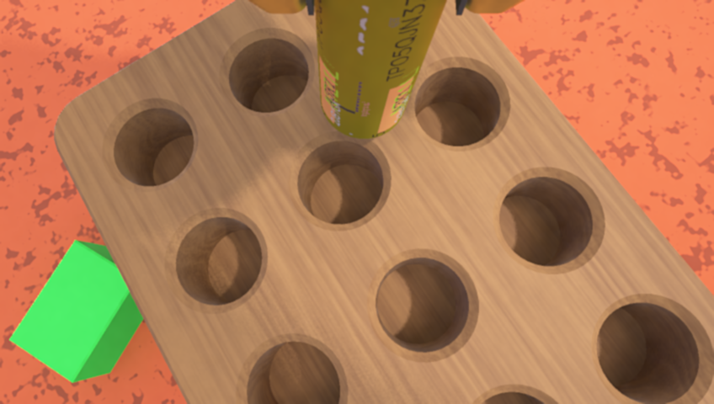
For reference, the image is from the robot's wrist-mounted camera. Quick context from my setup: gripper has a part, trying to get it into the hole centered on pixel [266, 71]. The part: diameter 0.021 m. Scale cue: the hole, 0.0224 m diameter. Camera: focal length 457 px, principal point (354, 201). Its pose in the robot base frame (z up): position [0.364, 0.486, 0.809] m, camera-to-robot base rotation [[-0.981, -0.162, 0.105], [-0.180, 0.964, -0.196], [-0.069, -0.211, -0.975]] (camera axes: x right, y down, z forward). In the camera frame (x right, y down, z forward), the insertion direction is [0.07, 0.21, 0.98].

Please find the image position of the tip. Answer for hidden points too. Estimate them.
(363, 99)
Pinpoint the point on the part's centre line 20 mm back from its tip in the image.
(369, 57)
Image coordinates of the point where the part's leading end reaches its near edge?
(377, 137)
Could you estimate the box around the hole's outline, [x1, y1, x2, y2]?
[226, 34, 307, 109]
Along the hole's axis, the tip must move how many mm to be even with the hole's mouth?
7.5 mm
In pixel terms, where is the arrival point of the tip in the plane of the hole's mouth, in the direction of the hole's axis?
(364, 111)
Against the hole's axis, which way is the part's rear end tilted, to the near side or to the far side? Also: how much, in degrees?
Near side, 2.6°
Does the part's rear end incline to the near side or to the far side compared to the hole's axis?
Near side
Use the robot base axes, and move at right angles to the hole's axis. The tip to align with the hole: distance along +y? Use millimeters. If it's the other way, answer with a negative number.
-7.4
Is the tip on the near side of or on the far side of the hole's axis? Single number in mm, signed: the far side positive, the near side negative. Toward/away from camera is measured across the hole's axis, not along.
-20.2
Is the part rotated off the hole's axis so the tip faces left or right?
Left
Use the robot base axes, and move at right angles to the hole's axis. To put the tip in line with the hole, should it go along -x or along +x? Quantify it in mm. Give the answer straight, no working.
+x, 28.3 mm
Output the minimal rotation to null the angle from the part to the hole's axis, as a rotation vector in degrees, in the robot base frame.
[-1, 7, 0]
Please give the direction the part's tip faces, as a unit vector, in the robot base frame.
[0.12, 0.01, -0.99]
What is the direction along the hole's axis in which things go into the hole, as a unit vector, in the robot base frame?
[0.00, 0.00, -1.00]
